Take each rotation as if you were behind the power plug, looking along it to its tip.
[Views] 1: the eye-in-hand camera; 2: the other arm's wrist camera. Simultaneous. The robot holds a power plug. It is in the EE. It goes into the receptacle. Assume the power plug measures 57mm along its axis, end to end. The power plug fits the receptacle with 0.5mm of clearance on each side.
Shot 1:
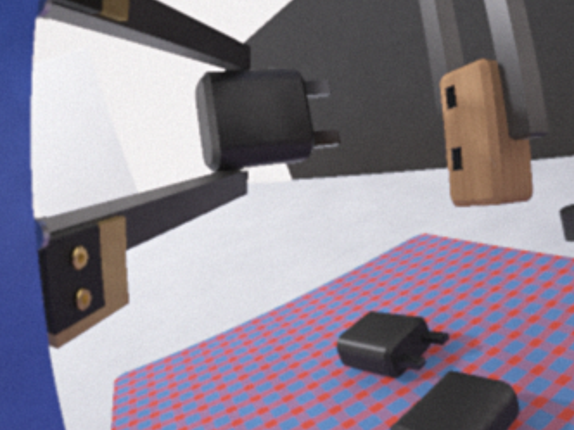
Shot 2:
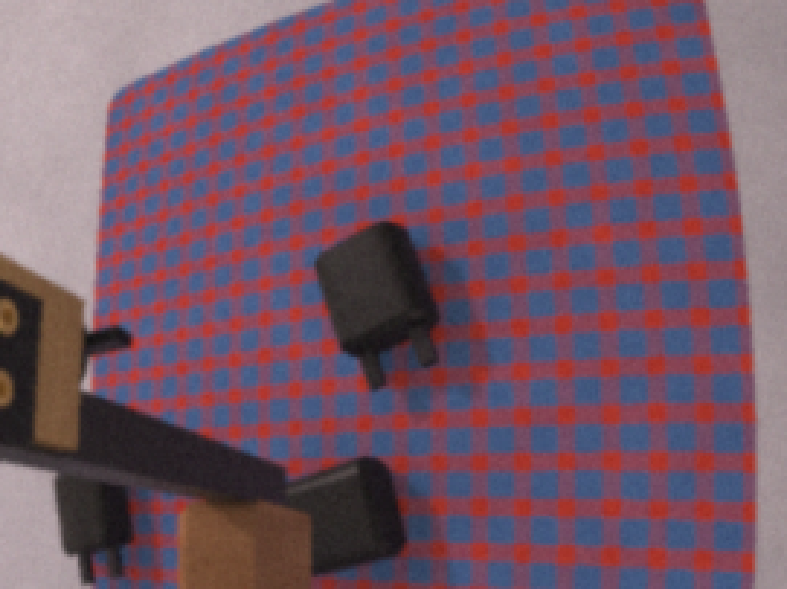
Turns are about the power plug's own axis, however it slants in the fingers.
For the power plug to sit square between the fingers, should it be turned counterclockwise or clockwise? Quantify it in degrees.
15 degrees clockwise
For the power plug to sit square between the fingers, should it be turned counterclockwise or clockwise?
clockwise
